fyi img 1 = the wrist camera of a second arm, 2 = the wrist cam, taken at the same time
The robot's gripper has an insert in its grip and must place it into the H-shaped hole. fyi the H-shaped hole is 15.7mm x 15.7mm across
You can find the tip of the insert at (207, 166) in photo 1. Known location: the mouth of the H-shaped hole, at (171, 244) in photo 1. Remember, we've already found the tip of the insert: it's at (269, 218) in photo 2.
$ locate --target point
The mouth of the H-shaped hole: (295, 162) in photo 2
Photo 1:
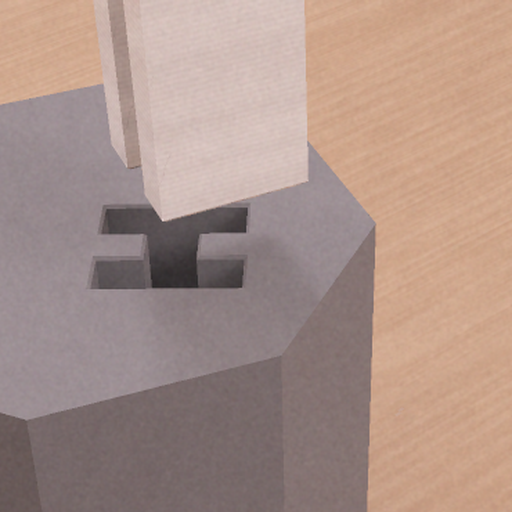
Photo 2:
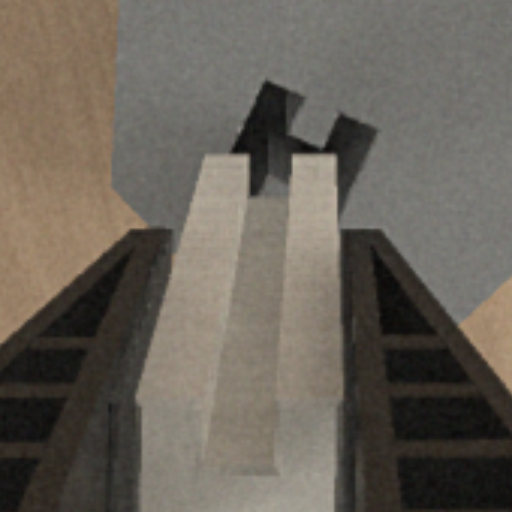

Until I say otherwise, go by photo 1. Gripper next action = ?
Tilt the insert's tail end 3° away from the viewer, pivoting on its tip. Twist it 24° clockwise, as seen from its tail end. Shift the insert 4.3 mm to the left and 1.8 mm away from the viewer. Then push it straight in.
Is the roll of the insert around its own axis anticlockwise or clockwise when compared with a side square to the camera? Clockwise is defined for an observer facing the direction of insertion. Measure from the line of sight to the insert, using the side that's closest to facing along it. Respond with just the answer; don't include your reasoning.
anticlockwise
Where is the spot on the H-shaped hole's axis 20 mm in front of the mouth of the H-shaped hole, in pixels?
(157, 69)
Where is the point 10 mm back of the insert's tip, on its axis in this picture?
(201, 77)
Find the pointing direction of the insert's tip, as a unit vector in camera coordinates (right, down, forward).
[0.06, 0.71, 0.71]
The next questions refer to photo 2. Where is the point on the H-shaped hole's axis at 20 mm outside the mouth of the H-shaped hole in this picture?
(298, 217)
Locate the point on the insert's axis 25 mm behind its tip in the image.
(261, 295)
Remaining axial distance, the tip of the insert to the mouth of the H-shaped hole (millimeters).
10.0 mm
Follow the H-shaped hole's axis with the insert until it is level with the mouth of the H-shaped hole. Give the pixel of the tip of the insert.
(269, 190)
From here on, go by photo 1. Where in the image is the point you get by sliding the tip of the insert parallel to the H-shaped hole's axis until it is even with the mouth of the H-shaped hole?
(212, 251)
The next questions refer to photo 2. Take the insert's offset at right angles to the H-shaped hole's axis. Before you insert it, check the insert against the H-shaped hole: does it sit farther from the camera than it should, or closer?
Farther
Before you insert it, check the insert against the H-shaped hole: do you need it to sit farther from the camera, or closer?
Closer
